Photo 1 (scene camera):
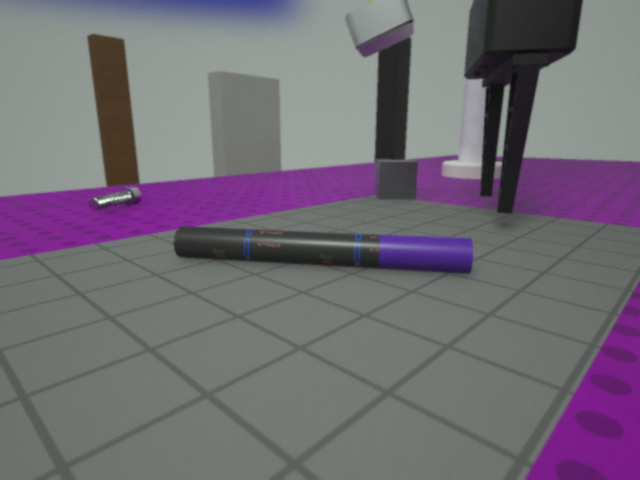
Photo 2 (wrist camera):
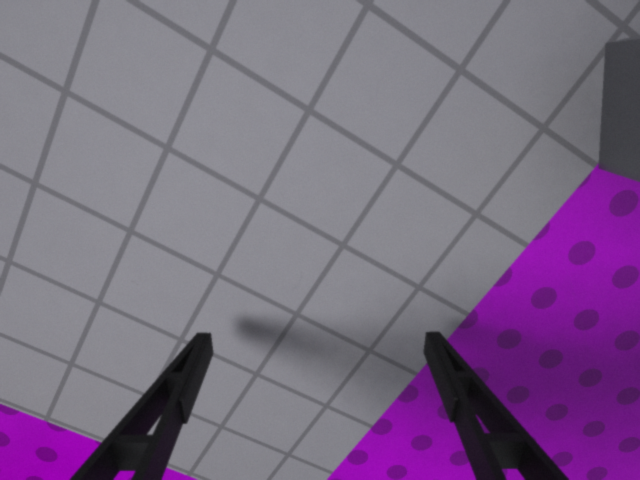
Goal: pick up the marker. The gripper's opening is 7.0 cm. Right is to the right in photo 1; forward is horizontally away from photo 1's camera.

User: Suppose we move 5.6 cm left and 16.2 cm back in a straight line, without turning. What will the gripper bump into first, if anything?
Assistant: Nothing
